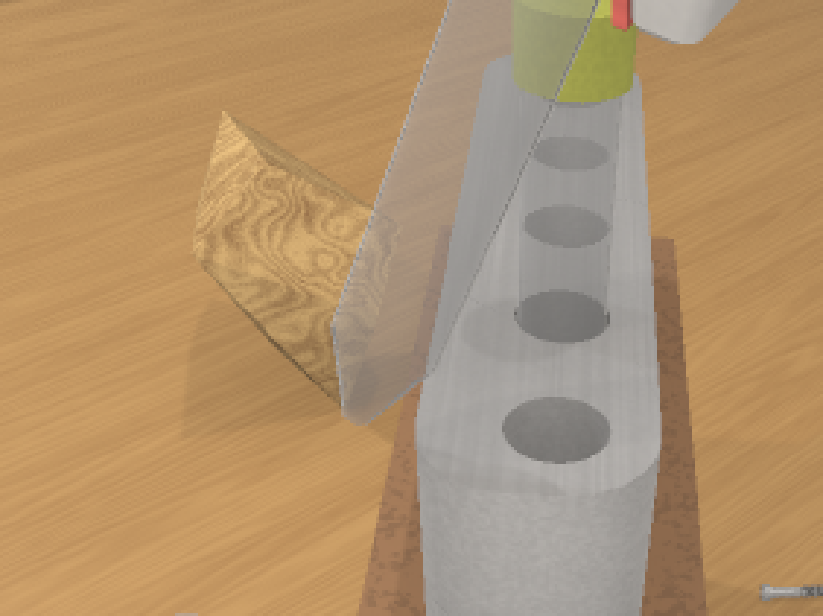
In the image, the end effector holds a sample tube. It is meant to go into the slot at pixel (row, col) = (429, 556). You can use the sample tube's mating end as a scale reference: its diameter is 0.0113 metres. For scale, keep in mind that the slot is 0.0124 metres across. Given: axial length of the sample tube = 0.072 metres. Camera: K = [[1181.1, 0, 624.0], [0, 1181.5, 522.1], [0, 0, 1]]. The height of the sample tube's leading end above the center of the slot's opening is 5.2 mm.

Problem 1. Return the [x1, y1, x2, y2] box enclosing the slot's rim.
[502, 397, 610, 463]

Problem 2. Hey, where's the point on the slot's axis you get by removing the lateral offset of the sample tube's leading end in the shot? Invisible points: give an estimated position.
(558,392)

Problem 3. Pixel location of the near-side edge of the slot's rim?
(561,463)

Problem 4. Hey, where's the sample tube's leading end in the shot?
(356,416)

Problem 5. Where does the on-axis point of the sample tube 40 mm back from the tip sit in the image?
(494,75)

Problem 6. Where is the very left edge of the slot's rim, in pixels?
(502,429)

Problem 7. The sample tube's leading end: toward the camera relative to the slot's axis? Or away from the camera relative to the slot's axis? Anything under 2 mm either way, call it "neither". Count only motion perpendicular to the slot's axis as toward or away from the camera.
toward

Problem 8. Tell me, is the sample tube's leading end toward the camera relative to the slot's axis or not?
yes

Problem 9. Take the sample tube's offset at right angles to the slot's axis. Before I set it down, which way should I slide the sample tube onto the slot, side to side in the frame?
Right

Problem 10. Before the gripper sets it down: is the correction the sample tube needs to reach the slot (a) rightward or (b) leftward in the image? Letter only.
a

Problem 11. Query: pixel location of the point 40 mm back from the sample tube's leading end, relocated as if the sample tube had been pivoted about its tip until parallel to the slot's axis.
(318,34)

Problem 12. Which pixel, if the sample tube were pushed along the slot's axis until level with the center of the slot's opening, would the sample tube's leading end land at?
(360,454)

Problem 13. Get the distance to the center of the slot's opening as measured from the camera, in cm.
13.6 cm
